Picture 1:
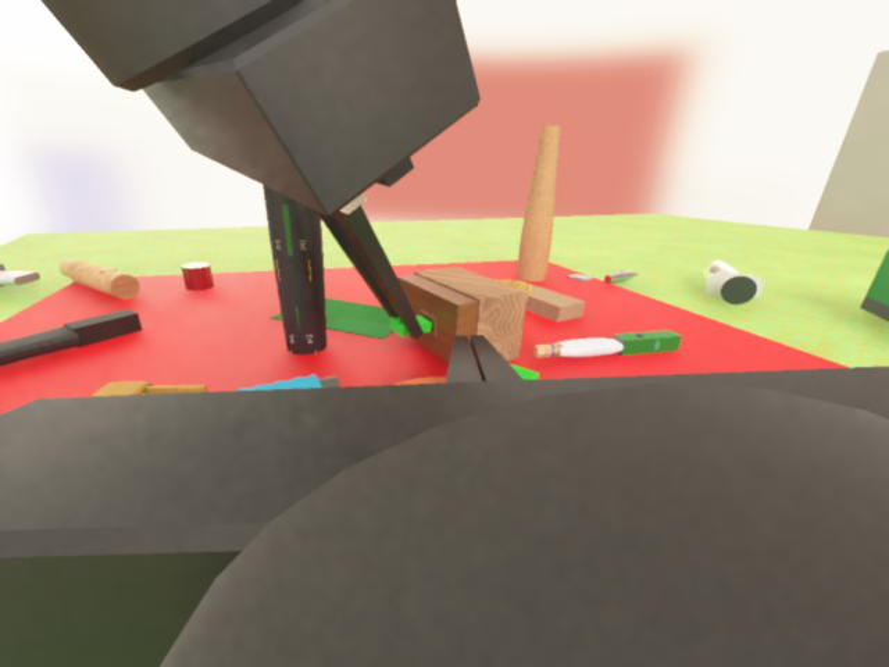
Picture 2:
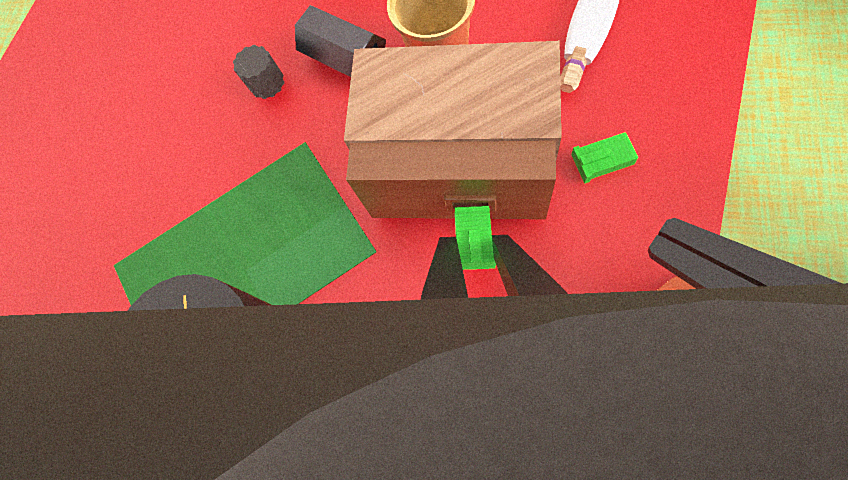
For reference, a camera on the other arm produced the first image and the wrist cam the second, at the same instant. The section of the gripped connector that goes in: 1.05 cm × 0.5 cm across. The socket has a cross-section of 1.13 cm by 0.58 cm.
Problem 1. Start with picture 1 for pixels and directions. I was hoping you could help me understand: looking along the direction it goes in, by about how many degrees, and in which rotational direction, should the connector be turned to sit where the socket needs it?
6° counterclockwise

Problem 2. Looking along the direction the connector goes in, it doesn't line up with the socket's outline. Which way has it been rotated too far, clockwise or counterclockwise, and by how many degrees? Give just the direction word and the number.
clockwise 6

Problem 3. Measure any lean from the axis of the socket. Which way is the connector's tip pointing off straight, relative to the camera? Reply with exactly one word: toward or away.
away

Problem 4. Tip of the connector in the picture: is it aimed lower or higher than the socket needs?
lower

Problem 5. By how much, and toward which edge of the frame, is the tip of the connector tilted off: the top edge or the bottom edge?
3° toward the bottom edge
